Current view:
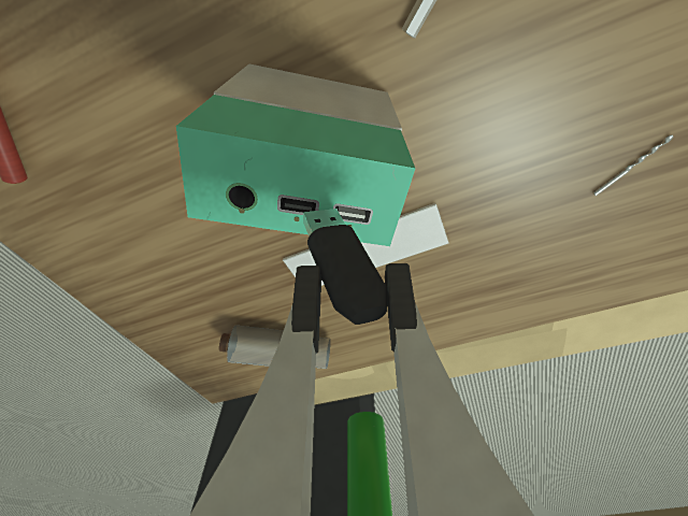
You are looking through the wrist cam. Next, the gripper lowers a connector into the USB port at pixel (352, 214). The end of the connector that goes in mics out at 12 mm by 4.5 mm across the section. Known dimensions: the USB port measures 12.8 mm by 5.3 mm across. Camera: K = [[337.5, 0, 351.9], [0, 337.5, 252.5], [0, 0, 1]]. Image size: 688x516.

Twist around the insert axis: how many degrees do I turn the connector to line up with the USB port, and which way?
4°, clockwise
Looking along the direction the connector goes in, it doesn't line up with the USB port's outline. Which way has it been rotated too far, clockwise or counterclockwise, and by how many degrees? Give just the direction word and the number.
counterclockwise 4
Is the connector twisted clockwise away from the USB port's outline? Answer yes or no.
No
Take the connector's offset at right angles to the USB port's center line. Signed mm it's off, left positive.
11 mm
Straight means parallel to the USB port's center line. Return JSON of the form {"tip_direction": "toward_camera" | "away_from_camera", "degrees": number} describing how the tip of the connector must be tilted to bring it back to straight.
{"tip_direction": "away_from_camera", "degrees": 5}
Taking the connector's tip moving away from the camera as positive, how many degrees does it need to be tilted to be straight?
5°
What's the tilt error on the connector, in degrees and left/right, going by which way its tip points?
20° left
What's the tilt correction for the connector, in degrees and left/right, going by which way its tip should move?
20° right
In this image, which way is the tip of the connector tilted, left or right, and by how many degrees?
Left, 20 degrees
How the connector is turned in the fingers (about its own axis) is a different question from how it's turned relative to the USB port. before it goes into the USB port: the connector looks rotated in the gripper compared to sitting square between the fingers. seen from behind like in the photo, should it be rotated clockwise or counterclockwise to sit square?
counterclockwise
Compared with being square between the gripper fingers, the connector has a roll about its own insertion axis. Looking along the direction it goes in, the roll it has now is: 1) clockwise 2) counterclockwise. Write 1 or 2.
1
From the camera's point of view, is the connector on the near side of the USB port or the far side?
The near side.
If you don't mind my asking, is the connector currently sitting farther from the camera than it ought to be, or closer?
closer
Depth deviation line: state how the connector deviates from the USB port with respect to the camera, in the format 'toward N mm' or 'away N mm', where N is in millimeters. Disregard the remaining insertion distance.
toward 2 mm
